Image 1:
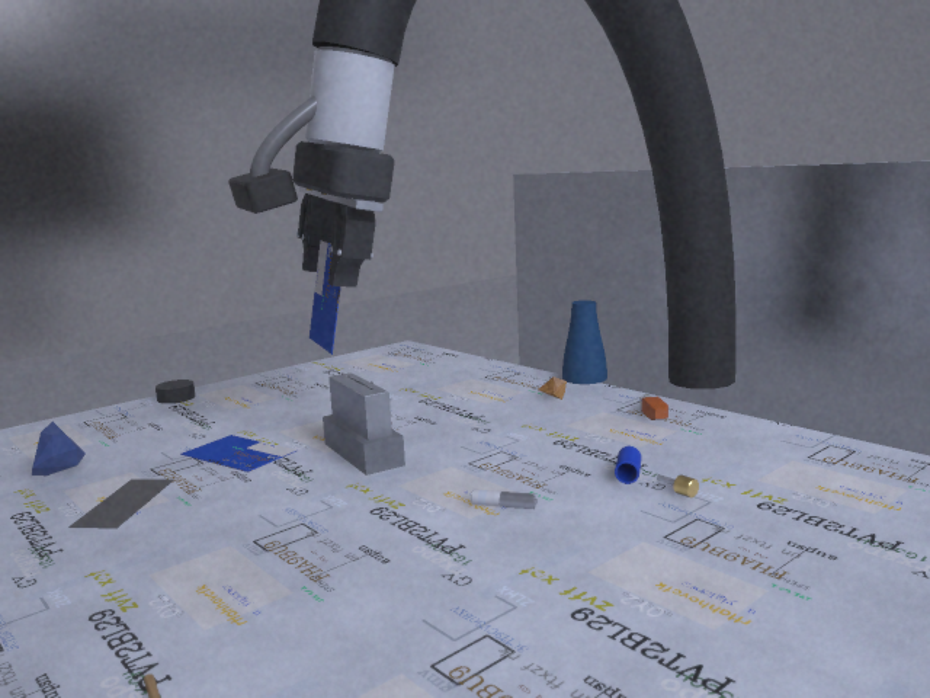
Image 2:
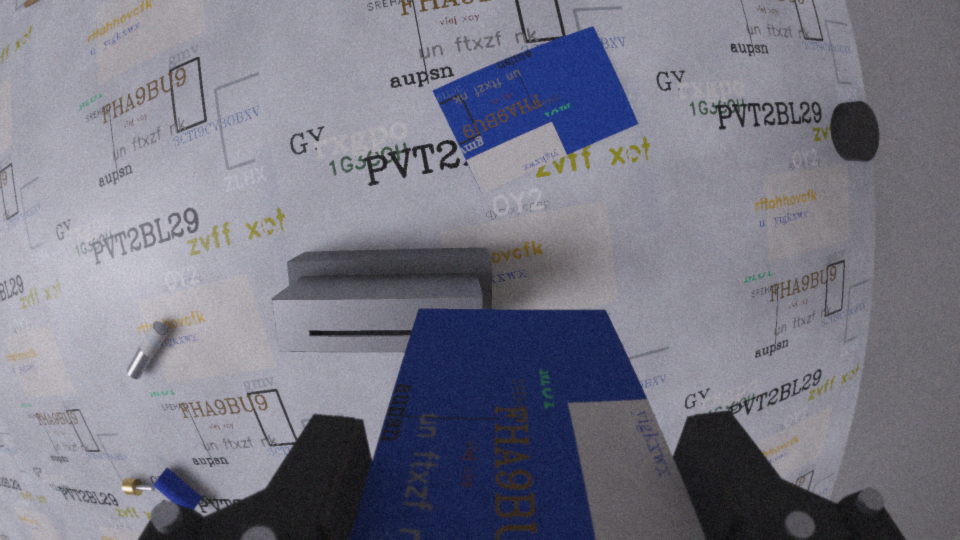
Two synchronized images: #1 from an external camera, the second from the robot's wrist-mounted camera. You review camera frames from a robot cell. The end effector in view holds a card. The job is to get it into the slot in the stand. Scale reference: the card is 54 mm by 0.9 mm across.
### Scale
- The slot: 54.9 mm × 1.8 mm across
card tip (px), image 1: [320, 346]
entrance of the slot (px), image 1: [359, 382]
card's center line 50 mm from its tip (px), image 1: [327, 287]
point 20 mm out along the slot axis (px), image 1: [357, 358]
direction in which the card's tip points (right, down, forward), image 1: [-0.16, 0.96, 0.21]
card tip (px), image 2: [513, 310]
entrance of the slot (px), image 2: [383, 333]
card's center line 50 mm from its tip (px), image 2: [523, 434]
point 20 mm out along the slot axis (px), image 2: [374, 356]
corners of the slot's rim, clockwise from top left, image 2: [310, 331], [460, 329], [460, 334], [311, 335]
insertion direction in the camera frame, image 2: [-0.07, -0.21, 0.97]
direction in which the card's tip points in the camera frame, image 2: [0.02, -0.39, 0.92]
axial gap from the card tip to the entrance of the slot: 25.6 mm
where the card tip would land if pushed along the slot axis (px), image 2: [502, 287]
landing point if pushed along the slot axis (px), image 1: [322, 375]

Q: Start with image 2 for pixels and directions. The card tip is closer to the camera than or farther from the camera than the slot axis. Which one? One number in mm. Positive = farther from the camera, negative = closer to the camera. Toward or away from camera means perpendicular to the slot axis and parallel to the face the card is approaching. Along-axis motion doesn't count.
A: -18.8

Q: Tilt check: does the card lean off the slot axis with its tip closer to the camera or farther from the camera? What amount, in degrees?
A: closer, 11°

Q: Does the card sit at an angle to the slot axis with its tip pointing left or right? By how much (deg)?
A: right, 5°

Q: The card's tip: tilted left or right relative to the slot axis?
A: right

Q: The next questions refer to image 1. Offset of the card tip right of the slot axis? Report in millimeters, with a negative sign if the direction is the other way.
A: -29.3

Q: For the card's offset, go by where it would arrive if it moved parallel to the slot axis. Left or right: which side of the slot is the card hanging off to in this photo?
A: left
